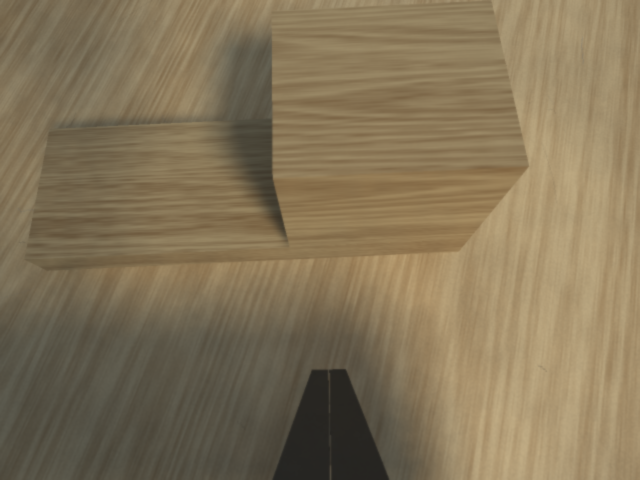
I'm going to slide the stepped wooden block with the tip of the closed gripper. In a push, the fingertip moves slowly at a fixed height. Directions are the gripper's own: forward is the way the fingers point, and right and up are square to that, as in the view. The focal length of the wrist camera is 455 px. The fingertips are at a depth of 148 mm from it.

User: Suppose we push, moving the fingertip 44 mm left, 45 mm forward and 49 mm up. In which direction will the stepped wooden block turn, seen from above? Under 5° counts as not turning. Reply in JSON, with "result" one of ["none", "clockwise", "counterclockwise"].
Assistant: {"result": "clockwise"}

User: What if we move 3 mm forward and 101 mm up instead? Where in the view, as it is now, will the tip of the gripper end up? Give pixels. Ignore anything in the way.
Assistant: (324, 40)
